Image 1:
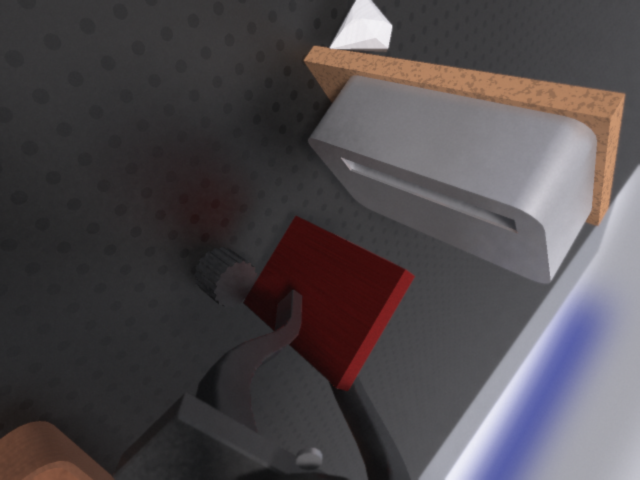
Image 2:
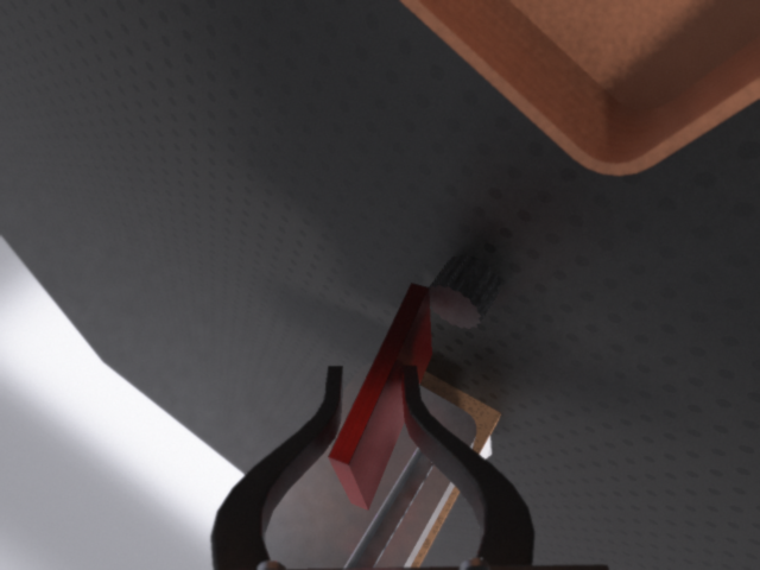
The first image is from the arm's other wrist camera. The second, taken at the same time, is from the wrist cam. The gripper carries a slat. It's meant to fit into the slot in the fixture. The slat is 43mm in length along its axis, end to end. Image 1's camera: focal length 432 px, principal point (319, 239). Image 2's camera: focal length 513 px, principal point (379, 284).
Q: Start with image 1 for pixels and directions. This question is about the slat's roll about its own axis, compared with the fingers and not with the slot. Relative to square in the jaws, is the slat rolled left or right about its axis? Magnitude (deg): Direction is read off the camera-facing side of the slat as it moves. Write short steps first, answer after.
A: Across its leading end, its midline runs from (300, 218) to (410, 272)
Square in the fingers, that would run from (322, 232) to (384, 254)
So it's rolled about 24° right
So: Right, 24°
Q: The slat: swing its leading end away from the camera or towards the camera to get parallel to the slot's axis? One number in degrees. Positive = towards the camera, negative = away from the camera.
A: -4
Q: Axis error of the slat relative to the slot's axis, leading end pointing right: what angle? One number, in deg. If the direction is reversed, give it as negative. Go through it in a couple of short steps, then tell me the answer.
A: Leading end at (347, 241)
30 mm back along its center line: (306, 311)
If it were straight, that would be at (303, 310)
The difference has a component of 2.6 px right
At about 2.73 px/mm, that's 2.6 / 2.73 = 1.0 mm
Its tail end leans asin(1.0 / 30) = 2° that way, so its leading end points left
So: -2
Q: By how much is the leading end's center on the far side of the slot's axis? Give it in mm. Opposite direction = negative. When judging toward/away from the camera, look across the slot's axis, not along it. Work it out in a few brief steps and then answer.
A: Image 1: leading end at (347, 241), slot at (419, 191)
Image 2: leading end at (395, 422), slot at (393, 509)
Let g be the gap along the axis, d the offset away from image 1's camera, and s the offset to the right in image 1
s ≈ -11.5 mm
In image 1 it looks 29.0 mm out along the axis: 0.95 g + 0.32 d + 0.01 s = 29.0
In image 2 it looks 28.5 mm out along the axis: 0.22 g + 0.92 d - 0.31 s = 28.5
Solving: g = 23.4 mm, d = 21.5 mm
So: +21.5
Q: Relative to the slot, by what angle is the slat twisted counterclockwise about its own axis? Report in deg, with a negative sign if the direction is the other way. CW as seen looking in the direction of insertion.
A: +11
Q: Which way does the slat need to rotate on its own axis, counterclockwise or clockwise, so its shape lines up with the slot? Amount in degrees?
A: Clockwise, 11°
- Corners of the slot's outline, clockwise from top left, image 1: (342, 158), (512, 220), (515, 232), (351, 170)
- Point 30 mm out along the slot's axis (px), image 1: (370, 268)
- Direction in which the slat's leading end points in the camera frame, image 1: [0.51, -0.86, 0.05]
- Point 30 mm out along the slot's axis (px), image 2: (391, 487)
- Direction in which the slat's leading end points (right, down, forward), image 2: [0.10, 0.62, 0.78]
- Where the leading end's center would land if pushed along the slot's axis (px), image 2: (396, 444)
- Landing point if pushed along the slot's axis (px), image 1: (381, 189)
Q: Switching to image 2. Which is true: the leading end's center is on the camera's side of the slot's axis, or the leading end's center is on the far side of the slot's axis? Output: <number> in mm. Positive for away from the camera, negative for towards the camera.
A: +24.1
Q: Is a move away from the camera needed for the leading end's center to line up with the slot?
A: No
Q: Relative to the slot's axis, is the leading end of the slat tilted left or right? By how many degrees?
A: Right, 3°
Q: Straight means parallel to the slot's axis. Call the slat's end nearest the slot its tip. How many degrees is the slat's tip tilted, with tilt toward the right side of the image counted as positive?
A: 3°
